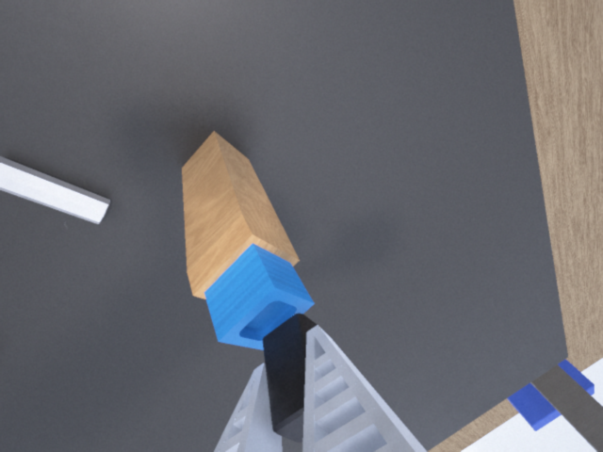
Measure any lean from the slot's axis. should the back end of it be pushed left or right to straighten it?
right
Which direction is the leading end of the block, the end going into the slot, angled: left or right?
right
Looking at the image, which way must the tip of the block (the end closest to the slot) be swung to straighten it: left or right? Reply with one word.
left
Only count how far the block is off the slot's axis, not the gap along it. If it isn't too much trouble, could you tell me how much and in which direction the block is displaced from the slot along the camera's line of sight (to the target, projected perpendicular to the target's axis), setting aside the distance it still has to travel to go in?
3.3 mm away from the camera
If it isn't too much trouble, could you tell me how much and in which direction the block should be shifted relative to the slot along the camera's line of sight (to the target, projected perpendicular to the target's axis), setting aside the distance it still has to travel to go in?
3.3 mm toward the camera
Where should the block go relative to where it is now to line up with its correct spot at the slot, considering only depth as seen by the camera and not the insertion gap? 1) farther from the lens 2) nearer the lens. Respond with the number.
2
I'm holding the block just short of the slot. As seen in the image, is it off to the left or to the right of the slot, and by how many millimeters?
To the right, 4.9 mm
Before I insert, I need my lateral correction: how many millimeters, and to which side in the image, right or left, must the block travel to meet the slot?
4.9 mm, left
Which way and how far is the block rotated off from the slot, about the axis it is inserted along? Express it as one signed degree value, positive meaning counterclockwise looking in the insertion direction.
-4°
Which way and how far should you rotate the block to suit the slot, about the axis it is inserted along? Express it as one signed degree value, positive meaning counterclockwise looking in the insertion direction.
+4°
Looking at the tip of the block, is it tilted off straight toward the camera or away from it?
Away
